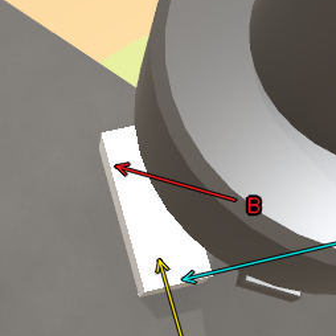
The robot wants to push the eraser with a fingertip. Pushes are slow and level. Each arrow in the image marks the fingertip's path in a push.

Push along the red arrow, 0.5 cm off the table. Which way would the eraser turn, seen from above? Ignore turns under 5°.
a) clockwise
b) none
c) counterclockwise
c

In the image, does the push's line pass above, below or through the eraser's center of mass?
Above it

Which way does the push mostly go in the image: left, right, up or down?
left

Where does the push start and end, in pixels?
From (234, 200) to (116, 166)
